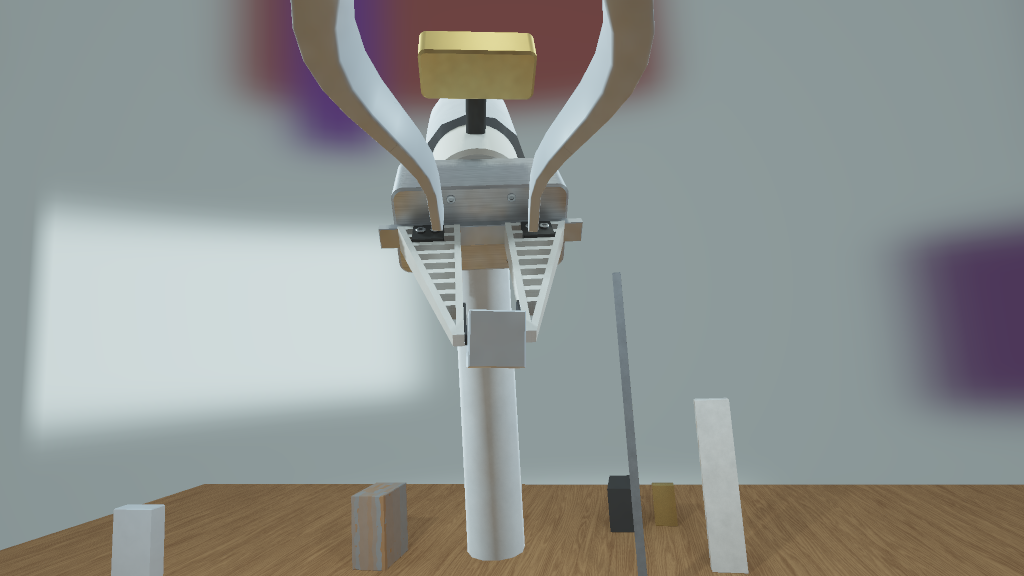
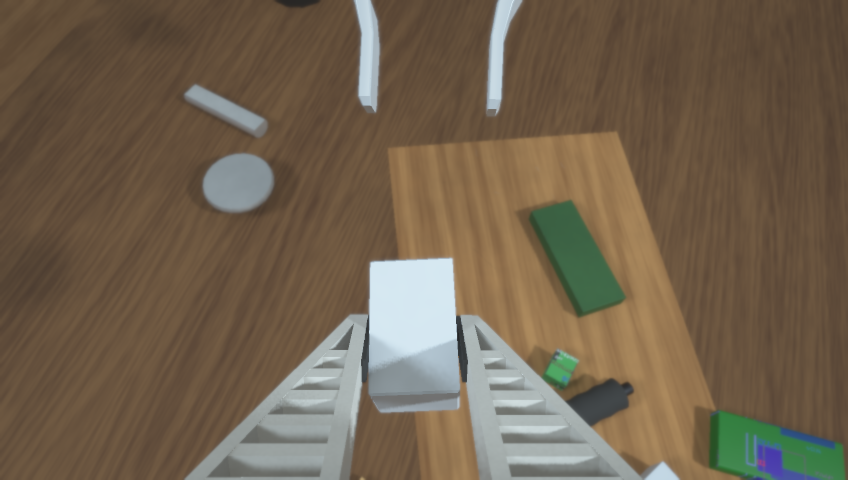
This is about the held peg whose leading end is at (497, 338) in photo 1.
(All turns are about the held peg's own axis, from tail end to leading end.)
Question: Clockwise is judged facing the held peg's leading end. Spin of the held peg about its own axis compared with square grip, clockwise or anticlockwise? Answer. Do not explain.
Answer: clockwise

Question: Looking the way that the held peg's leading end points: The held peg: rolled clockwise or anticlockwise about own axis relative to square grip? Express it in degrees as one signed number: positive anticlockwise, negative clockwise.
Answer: 4
